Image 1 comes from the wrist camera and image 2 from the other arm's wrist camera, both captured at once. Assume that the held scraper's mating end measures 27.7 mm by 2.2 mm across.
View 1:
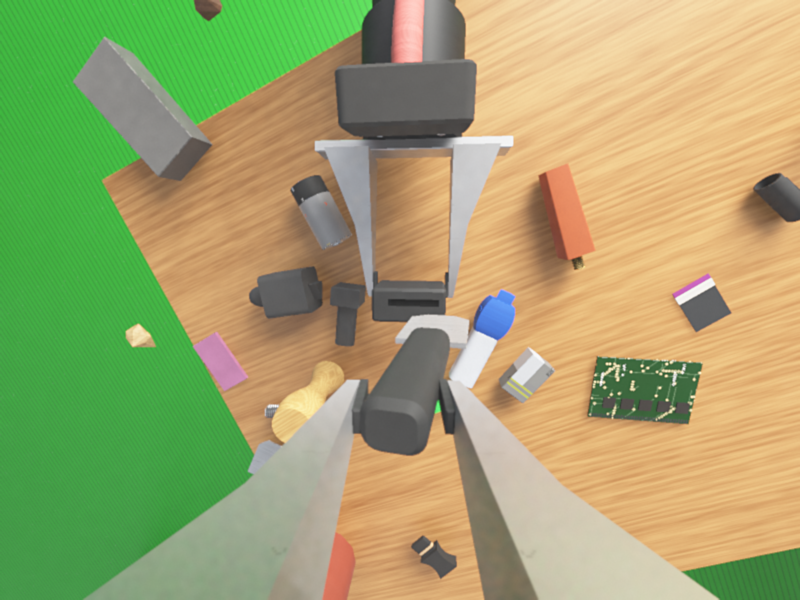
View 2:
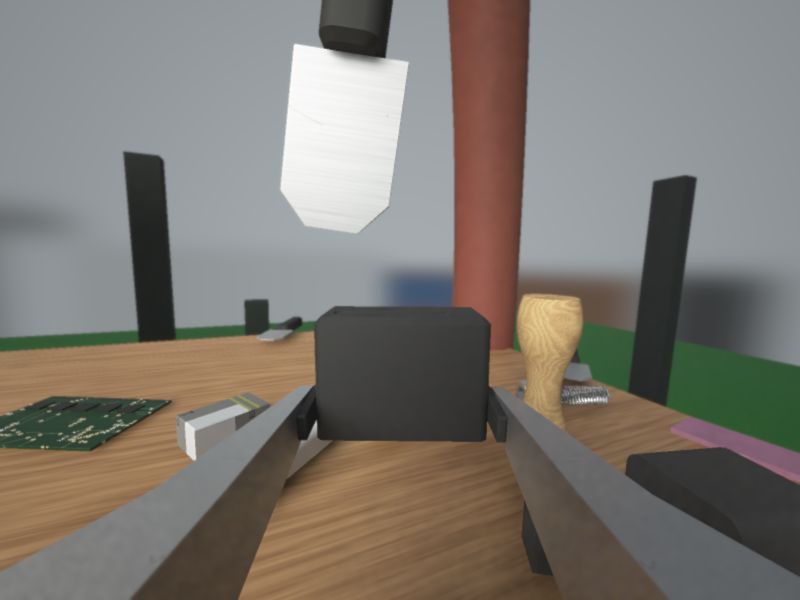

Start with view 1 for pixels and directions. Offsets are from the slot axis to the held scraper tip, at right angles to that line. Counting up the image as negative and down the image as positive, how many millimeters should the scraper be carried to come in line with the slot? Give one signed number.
-1.9 mm
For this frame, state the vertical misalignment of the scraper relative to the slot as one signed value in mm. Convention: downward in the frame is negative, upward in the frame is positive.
-1.9 mm
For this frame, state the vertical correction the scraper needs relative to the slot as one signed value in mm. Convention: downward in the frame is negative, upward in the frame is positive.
+1.9 mm
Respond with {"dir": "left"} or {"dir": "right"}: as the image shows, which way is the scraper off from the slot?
{"dir": "right"}
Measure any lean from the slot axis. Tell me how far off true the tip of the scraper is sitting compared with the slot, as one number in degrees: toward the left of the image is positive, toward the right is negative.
-8°
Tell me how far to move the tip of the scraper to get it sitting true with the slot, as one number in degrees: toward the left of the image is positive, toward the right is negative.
8°
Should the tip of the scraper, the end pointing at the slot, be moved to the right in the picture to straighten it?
No
